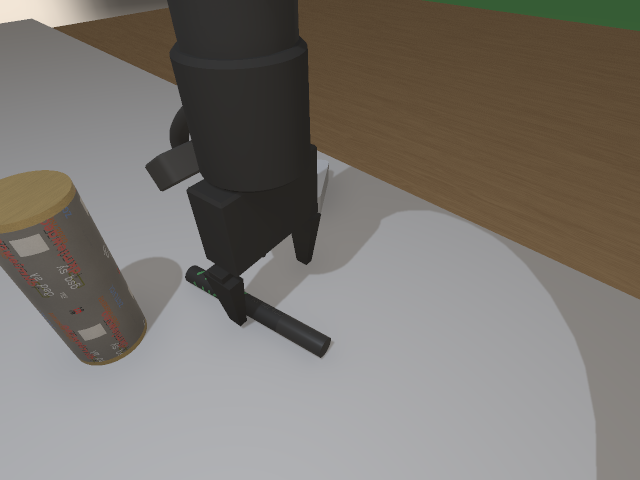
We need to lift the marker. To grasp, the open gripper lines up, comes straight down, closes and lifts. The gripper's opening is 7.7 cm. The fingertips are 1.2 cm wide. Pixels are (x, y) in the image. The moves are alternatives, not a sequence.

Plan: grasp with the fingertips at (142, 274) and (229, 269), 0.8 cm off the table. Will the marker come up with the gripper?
No.

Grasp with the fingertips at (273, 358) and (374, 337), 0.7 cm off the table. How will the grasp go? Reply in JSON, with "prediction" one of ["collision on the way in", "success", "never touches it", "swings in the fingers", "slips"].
{"prediction": "slips"}

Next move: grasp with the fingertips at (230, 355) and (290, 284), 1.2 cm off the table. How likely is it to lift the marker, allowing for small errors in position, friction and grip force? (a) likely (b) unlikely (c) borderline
c
